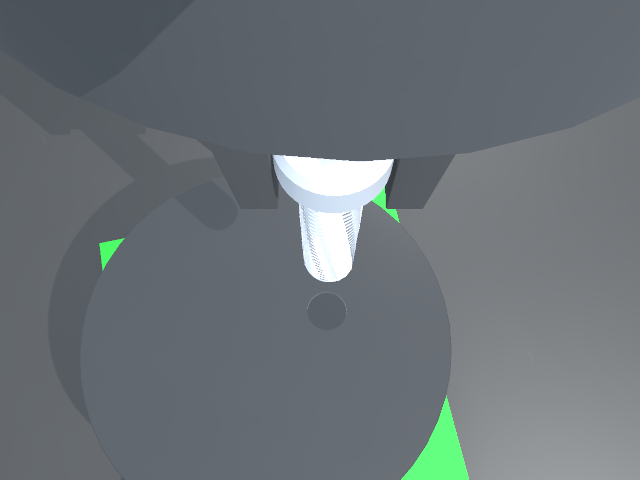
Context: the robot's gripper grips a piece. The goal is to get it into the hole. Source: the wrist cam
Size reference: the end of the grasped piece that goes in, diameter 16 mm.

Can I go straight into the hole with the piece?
Yes. It's lined up and straight, so push it straight in.
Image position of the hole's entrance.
x=326, y=310
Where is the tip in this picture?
x=328, y=258
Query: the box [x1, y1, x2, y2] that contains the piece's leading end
[305, 237, 351, 281]
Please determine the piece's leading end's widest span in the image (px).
46
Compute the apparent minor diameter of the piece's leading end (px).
44
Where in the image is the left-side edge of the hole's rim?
x=307, y=310
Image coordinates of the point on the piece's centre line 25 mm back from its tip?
x=329, y=233
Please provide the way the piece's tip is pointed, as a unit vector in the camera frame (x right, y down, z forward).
[0.00, 0.31, 0.95]
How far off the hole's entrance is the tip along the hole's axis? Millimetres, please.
Can't tell exactly from nearly end-on: about 60 to 90 mm. A side view would settle it.
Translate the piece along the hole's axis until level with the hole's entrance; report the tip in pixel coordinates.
x=326, y=310
